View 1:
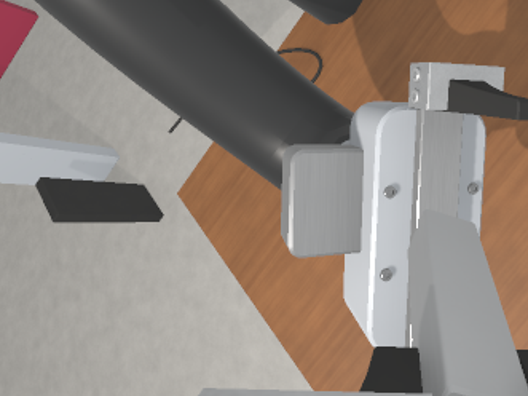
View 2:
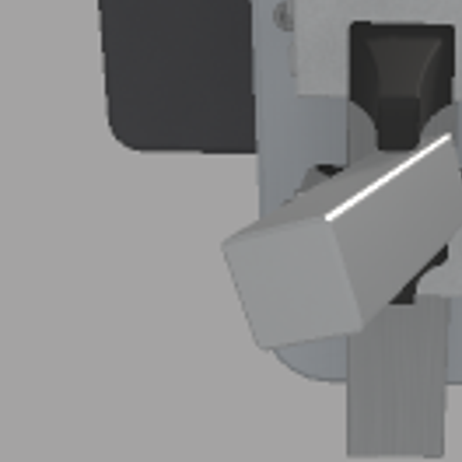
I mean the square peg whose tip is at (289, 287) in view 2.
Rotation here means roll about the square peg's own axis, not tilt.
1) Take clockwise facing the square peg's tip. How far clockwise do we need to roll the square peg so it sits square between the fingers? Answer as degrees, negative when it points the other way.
18.6

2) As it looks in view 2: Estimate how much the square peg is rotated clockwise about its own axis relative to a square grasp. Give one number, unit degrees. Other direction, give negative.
-18.6

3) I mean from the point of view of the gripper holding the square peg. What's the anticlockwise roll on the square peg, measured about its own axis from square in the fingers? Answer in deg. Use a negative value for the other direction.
-18.6

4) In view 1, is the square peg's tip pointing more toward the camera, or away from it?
away

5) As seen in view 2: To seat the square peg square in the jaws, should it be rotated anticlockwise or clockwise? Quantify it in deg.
clockwise, 18.6 deg
